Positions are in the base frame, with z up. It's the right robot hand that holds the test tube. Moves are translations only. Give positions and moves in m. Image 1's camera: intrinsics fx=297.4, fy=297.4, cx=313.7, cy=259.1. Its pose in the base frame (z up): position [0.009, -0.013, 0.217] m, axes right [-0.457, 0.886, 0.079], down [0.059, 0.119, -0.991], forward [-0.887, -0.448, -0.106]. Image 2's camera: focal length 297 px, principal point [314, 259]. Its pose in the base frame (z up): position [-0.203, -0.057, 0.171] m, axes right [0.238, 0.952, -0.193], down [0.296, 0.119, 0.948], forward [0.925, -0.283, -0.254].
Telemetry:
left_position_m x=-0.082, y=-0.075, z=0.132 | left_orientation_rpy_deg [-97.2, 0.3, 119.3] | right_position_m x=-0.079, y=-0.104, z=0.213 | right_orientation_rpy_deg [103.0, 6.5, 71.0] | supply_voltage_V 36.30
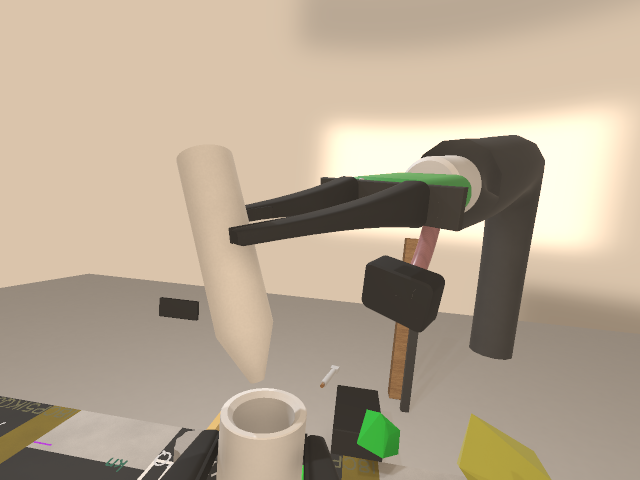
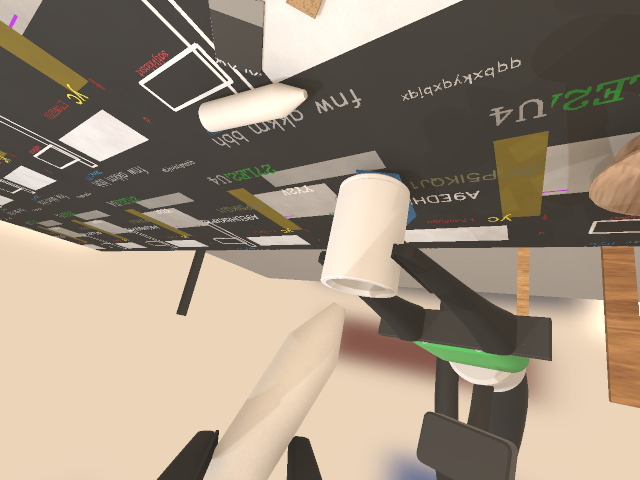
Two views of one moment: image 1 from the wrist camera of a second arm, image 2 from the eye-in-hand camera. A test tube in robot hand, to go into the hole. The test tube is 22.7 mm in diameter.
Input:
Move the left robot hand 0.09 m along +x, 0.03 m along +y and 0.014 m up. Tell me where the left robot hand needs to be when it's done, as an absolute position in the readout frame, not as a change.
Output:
x=0.008, y=-0.045, z=0.146
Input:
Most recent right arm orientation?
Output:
[103.0, 6.5, 71.0]
